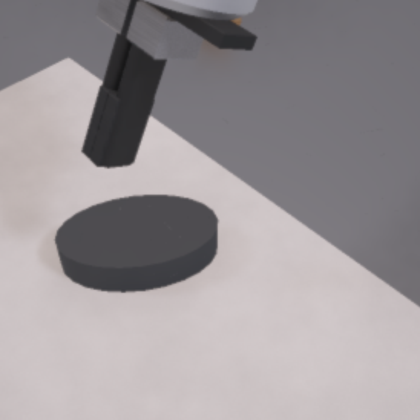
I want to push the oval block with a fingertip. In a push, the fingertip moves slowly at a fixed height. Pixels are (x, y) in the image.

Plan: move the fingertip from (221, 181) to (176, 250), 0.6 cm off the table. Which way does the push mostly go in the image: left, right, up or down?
down

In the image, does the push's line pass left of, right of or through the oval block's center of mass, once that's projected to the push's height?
Right of it

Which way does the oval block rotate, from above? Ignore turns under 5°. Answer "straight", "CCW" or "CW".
CW
